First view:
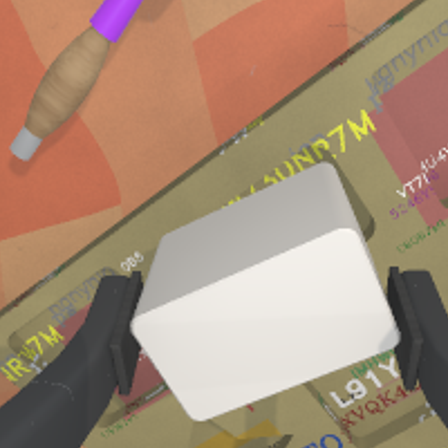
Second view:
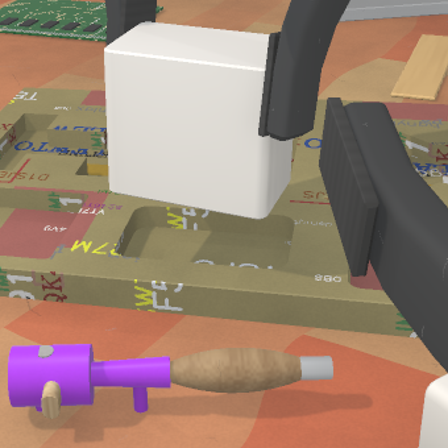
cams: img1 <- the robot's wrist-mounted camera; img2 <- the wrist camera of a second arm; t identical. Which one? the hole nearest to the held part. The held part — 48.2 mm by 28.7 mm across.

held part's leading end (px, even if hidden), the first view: (264, 247)
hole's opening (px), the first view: (275, 238)
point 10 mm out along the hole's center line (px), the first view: (276, 251)
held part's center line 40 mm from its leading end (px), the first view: (265, 325)
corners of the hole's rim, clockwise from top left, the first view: (168, 245), (320, 136), (382, 231), (236, 325)
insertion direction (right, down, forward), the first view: [-0.02, -0.50, 0.86]
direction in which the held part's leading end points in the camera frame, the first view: [0.00, -0.52, 0.86]
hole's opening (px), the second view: (206, 235)
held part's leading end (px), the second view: (200, 185)
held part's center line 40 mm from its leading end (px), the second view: (201, 55)
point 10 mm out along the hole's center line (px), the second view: (205, 207)
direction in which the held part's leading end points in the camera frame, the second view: [0.02, 0.89, 0.46]
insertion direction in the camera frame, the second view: [0.05, 0.89, 0.45]
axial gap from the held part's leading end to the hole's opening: 20.8 mm
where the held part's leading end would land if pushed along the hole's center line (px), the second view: (201, 245)
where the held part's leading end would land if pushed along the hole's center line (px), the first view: (262, 219)
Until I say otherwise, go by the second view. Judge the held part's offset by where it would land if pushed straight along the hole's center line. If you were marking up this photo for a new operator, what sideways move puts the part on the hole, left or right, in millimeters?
Right, 1.6 mm
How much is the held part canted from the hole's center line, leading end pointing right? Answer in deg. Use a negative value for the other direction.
-1.6
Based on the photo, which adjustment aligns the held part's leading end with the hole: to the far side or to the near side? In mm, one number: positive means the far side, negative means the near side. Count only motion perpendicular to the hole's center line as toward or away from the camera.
6.6
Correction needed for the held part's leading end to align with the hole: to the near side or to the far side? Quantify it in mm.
far side, 6.6 mm
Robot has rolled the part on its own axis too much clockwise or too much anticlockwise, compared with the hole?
clockwise
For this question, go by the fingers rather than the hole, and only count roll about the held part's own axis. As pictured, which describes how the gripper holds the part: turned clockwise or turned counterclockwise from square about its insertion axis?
It's held turned counterclockwise from square.
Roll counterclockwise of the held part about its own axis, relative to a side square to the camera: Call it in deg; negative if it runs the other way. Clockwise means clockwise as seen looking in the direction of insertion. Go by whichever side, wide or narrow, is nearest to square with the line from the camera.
-20.0
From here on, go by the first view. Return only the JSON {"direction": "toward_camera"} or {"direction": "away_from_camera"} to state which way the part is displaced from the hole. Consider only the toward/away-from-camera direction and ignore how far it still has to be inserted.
{"direction": "toward_camera"}
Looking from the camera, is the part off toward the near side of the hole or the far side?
Near side
